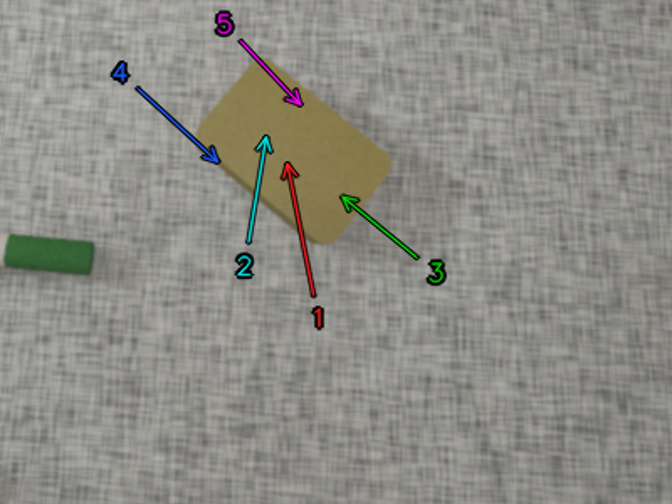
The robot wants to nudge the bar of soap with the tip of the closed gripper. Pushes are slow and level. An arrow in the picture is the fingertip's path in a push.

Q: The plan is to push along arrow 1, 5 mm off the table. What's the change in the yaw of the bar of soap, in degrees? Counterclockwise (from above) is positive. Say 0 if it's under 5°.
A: 9
